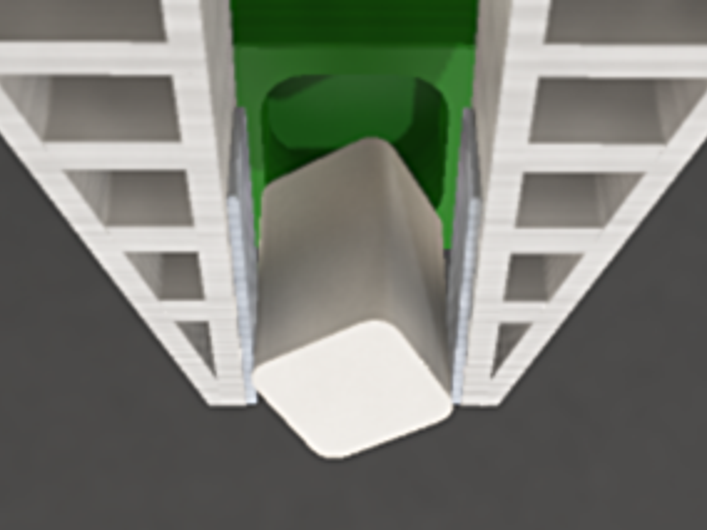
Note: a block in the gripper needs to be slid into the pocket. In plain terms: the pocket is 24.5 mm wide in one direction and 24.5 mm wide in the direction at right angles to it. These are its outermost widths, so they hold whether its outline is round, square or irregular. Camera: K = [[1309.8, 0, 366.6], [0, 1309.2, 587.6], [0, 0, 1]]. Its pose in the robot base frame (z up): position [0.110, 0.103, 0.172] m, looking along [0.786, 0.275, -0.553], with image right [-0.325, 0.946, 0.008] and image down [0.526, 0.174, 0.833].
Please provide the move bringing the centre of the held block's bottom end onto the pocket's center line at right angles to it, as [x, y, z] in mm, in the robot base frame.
[5.1, 2.0, 0.0]
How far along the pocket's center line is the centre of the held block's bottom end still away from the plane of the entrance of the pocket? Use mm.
18 mm
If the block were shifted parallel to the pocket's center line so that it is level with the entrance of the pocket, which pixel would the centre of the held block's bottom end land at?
(352,121)
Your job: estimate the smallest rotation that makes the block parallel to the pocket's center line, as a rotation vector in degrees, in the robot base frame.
[0, 0, 0]
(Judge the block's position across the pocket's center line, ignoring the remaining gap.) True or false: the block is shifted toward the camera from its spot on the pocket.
True
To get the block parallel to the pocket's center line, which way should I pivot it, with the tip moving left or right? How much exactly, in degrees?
0.0°
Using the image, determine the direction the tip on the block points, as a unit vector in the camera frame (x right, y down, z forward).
[-0.01, -0.83, 0.55]
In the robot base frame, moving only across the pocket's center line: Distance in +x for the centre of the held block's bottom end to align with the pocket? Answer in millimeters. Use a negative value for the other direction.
5
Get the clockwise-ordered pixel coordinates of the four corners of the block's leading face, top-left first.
(252,191), (381,130), (449,233), (328,286)
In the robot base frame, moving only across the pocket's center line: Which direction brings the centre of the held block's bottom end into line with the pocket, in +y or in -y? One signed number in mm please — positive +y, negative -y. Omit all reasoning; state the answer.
2
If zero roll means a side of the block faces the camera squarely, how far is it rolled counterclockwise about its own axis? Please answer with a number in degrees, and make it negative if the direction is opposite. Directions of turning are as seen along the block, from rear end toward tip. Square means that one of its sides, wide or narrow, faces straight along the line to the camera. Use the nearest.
29.9
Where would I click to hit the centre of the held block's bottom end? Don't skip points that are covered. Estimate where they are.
(352,213)
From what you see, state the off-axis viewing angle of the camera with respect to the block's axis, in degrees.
40.4°
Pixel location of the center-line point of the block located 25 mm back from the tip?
(353,363)
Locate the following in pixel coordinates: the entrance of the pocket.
(354,155)
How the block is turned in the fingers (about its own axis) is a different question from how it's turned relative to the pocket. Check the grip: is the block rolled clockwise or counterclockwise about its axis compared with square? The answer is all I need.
counterclockwise
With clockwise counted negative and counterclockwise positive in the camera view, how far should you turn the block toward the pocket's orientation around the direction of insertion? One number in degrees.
-30.2°
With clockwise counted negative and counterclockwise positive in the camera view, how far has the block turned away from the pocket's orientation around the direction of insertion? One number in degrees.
+30.2°
